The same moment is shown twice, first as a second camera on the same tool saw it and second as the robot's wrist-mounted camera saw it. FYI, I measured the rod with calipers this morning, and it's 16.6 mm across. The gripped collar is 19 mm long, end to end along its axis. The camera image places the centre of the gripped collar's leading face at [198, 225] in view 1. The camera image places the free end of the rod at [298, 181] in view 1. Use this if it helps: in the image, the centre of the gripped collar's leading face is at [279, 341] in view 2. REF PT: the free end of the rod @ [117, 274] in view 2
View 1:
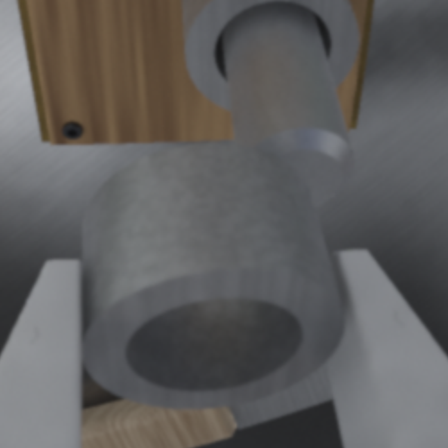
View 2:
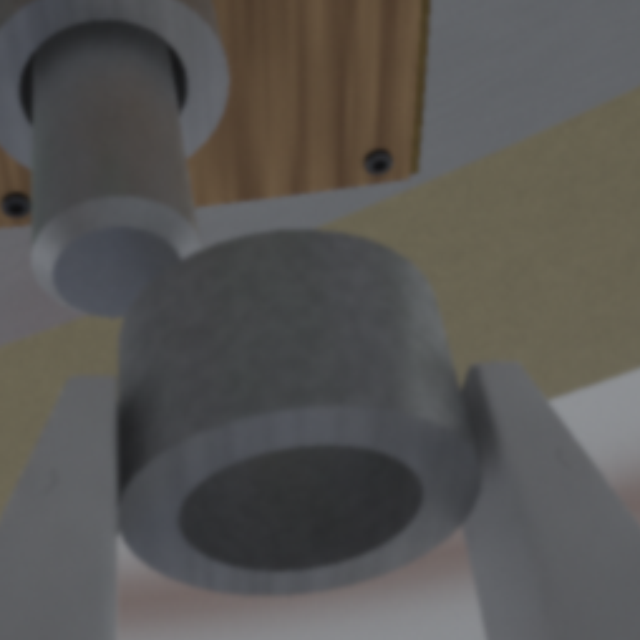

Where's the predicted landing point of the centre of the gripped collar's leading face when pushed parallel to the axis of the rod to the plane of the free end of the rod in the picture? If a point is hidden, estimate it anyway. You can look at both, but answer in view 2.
[265, 273]
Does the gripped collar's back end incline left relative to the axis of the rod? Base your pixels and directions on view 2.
yes
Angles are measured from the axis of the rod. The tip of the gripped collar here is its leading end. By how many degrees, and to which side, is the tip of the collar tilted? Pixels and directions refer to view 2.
4° to the right
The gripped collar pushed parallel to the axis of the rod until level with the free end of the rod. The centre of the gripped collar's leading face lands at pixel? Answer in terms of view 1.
[196, 175]
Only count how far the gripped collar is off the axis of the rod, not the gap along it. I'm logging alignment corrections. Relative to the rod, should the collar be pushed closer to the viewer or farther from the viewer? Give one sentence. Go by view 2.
It should be pushed closer to the viewer.
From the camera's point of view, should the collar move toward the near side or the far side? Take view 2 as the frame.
Toward the near side.
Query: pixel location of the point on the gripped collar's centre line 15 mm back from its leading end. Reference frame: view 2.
[296, 475]
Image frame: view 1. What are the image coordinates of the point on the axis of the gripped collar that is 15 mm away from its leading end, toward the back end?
[211, 321]
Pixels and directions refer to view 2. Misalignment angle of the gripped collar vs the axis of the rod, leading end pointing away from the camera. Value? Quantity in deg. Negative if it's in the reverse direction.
0
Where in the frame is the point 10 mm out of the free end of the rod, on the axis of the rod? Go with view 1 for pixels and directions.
[308, 237]
